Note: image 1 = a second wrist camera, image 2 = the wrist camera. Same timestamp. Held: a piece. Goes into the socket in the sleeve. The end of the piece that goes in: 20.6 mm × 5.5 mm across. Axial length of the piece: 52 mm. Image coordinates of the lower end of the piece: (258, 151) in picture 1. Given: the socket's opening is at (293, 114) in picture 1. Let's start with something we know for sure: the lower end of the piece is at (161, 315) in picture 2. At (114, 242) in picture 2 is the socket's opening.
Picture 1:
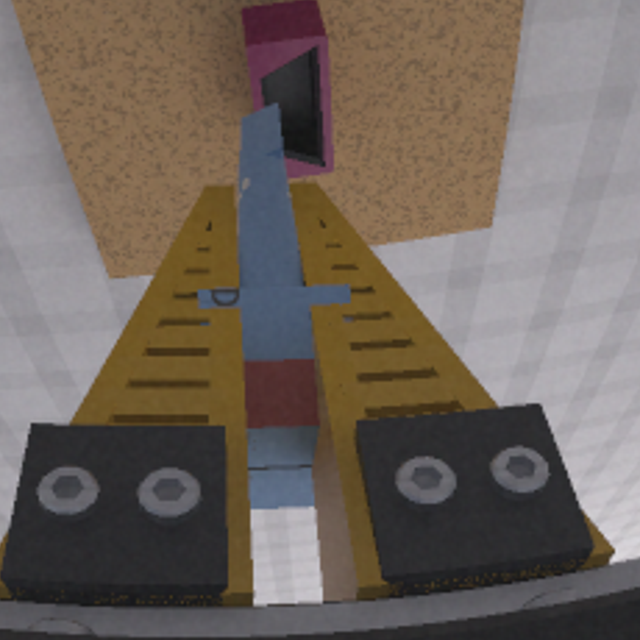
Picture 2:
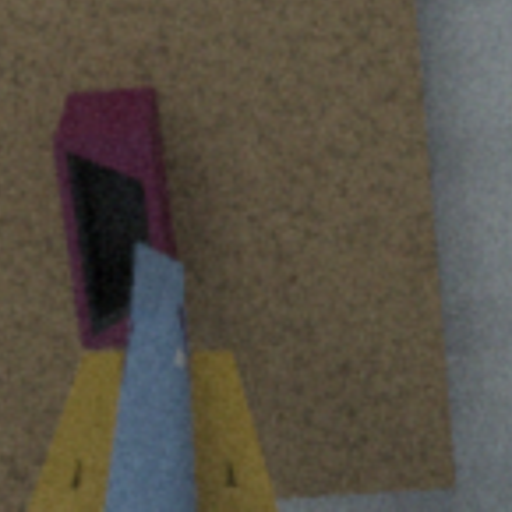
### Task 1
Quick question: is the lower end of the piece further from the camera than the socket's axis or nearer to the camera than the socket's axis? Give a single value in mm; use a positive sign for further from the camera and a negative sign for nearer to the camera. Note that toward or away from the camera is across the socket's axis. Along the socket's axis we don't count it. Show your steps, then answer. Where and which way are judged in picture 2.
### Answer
Picture 2: tip at (161, 315), socket at (114, 242)
Picture 1: tip at (258, 151), socket at (293, 114)
Let g be the gap along the axis, d the offset away from picture 2's camera, and s the offset to the right in picture 2
s ≈ 6.9 mm
In picture 2 it looks 6.6 mm out along the axis: 0.63 g + 0.77 d - 0.03 s = 6.6
In picture 1 it looks 4.6 mm out along the axis: 0.68 g - 0.7 d - 0.22 s = 4.6
Solving: g = 9.8 mm, d = 0.8 mm
Final answer: 0.8
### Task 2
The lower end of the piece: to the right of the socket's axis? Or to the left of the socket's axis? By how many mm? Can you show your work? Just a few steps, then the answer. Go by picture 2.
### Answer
Tip at (161, 315), socket at (114, 242)
Gap along the axis ≈ 9.8 mm
Pushed straight in, it lands at (166, 255)
Its miss has a component of 53.1 px to the right
Scale that way ≈ 7.71 px/mm
Offset = 53.1 / 7.71 = 6.9 mm
Final answer: Right, 6.9 mm
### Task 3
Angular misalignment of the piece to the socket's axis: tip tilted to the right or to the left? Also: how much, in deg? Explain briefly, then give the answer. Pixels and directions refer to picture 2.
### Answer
Tip at (161, 315)
20 mm back along its center line: (155, 474)
If it were straight, that would be at (146, 473)
The difference has a component of 9.2 px to the right
At about 9.99 px/mm, that's 9.2 / 9.99 = 0.9 mm
Its tail end leans asin(0.9 / 20) = 3° that way, so its tip points to the left
Final answer: Left, 3°
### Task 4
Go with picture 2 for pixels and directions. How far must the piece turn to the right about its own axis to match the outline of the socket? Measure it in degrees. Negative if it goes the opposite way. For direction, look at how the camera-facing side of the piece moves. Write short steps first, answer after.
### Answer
Across its tip, its midline runs from (139, 315) to (182, 314)
Matched to the socket, that would run from (139, 317) to (182, 312)
So it's rolled about 6° to the right
Final answer: -6
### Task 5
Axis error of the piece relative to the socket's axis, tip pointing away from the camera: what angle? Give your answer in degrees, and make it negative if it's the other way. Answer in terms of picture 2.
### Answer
0
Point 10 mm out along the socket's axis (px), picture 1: (301, 157)
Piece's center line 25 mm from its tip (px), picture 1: (266, 282)
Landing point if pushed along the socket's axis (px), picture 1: (252, 108)
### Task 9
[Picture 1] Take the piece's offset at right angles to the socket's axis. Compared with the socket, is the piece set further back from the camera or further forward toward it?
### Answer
Further forward
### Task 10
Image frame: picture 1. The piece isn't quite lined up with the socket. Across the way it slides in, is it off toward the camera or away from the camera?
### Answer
toward
